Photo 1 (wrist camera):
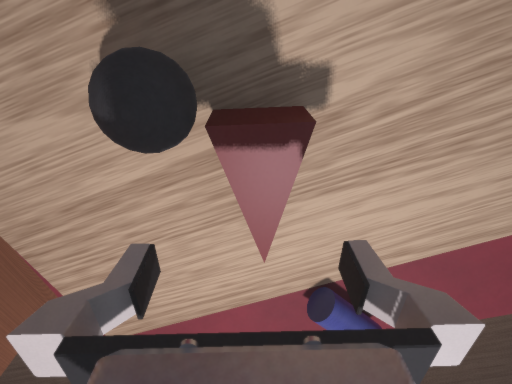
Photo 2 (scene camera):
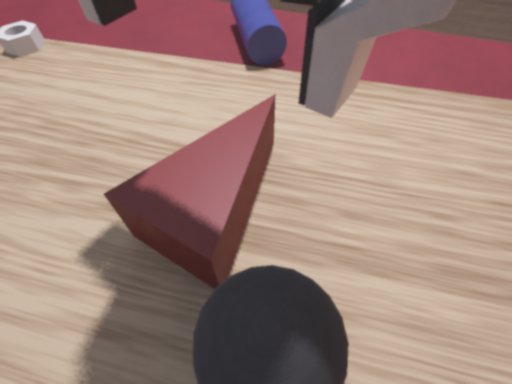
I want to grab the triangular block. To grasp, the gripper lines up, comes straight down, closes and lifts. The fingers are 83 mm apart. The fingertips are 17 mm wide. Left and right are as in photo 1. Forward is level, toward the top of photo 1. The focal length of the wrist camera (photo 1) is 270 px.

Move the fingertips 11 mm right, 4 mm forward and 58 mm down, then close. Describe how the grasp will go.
The fingers miss it, and close on air.

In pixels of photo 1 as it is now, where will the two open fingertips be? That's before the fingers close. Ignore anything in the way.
(200, 187) and (330, 186)

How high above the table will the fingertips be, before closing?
50 mm
